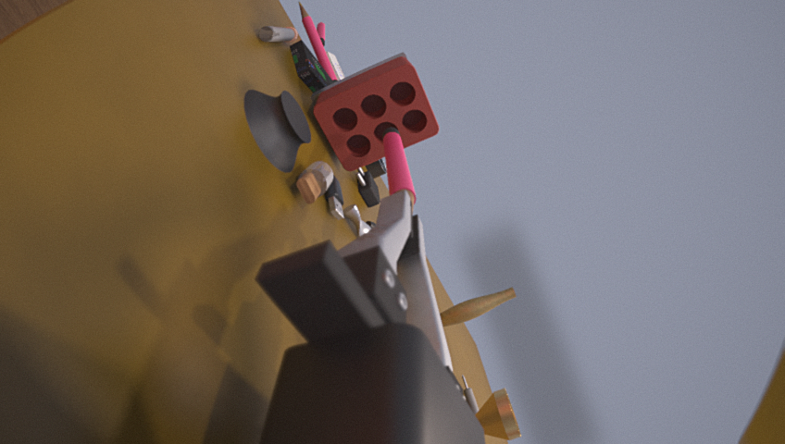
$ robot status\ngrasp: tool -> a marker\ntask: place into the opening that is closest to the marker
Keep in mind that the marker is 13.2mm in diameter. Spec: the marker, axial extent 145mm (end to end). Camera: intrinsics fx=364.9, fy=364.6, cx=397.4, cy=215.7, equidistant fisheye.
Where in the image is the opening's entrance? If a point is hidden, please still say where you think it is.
(386, 133)
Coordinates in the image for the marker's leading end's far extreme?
(392, 141)
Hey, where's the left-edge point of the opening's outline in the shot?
(373, 136)
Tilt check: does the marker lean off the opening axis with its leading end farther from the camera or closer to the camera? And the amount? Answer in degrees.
farther, 4°
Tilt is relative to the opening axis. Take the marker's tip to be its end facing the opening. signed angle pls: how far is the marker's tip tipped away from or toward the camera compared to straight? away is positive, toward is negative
+4°
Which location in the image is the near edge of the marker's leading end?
(389, 128)
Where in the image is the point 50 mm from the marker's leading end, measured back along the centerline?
(395, 156)
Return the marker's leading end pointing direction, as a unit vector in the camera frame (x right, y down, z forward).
[-0.07, -0.49, 0.87]
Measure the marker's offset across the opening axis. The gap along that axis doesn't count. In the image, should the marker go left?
Yes
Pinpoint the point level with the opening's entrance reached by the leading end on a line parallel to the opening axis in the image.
(389, 128)
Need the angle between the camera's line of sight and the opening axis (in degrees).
20°
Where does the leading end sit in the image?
(391, 134)
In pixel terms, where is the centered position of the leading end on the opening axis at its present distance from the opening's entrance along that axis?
(387, 140)
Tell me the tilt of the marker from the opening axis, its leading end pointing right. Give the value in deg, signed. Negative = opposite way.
1
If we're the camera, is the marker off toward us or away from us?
toward us
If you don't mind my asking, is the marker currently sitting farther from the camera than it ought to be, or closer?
closer
